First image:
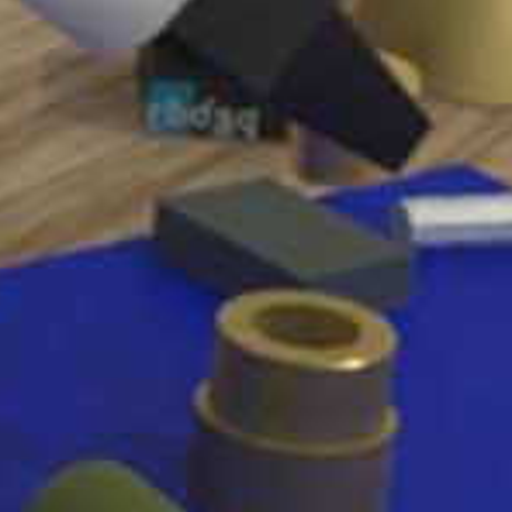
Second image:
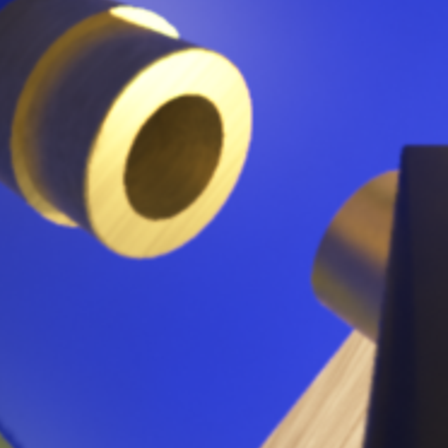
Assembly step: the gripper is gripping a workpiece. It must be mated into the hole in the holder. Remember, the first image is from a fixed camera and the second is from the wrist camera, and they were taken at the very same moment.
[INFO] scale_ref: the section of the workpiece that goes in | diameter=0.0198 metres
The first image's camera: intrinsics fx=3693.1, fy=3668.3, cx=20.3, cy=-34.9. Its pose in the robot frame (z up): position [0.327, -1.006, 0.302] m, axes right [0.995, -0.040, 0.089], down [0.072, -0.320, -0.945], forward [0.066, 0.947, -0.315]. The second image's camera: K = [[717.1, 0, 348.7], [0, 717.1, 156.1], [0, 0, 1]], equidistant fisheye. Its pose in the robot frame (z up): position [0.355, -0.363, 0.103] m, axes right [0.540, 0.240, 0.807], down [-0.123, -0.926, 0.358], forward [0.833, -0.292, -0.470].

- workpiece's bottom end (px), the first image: [345, 164]
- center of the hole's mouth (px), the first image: [306, 326]
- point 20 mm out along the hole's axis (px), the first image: [319, 224]
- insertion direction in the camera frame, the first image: [-0.09, 0.94, 0.32]
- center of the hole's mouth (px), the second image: [176, 158]
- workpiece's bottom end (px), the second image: [368, 240]
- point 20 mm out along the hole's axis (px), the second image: [280, 213]
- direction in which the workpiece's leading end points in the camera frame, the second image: [-0.71, -0.43, 0.56]
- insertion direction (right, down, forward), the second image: [-0.81, -0.36, 0.47]
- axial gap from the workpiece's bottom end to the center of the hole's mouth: 32 mm
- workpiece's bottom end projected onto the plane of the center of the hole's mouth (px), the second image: [193, 151]
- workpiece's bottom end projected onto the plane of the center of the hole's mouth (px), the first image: [324, 326]

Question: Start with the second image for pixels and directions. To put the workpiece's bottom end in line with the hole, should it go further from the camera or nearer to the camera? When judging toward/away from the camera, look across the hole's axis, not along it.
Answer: nearer

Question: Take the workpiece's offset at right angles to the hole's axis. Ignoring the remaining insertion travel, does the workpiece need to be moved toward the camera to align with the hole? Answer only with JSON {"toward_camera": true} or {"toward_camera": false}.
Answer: {"toward_camera": true}

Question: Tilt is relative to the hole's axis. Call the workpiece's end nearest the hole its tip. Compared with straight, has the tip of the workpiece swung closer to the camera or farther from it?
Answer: farther

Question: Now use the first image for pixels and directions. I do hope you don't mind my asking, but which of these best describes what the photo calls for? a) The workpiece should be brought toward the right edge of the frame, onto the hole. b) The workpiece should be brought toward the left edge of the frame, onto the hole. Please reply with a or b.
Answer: b

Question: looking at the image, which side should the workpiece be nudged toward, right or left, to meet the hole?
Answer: left
